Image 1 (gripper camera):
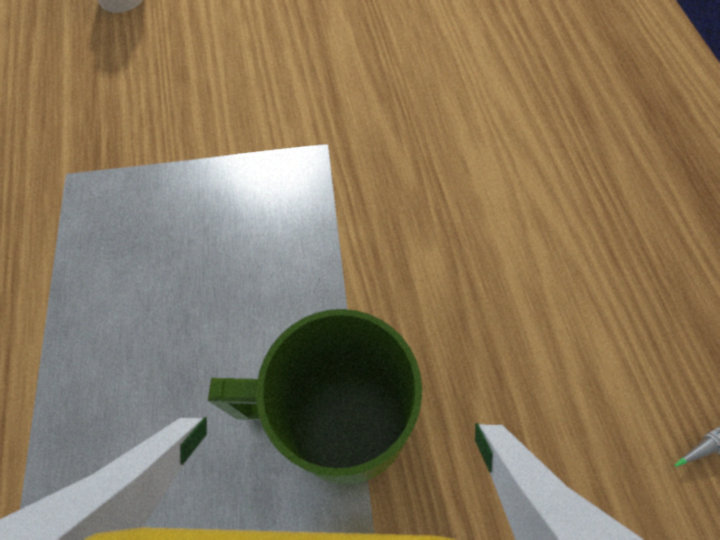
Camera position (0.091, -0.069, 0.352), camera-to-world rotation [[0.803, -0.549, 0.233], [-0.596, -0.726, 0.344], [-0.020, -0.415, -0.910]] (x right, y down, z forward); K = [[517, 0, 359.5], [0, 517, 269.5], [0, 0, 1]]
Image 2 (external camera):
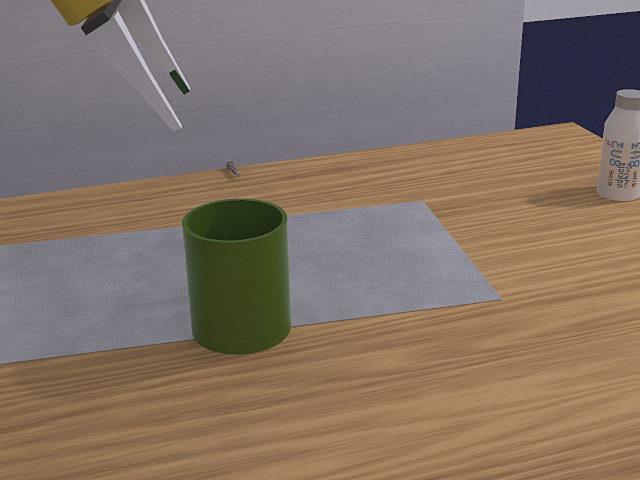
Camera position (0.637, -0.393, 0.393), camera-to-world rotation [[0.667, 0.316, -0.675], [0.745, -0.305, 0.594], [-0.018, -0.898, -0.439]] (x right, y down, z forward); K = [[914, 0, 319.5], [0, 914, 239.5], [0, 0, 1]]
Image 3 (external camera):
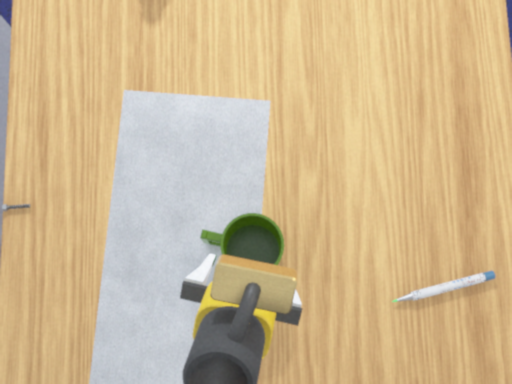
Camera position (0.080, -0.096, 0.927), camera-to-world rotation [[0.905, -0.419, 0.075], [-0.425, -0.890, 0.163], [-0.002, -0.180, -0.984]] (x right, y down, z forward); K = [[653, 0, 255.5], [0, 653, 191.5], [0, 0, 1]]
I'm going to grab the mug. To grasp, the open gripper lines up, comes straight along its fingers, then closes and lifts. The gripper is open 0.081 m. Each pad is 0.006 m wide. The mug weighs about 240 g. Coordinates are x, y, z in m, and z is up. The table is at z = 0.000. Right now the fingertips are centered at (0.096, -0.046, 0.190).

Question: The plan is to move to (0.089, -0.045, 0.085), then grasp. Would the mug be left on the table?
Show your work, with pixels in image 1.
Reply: Open fingertips: (254, 461) and (421, 465)
Their height above the table: 0.085 m
Way in: clear.
The fingers overlap it by 0.013 m from their tips.
They meet a corner or a slope.
That's too steep for friction to hold.
Answer: Yes.
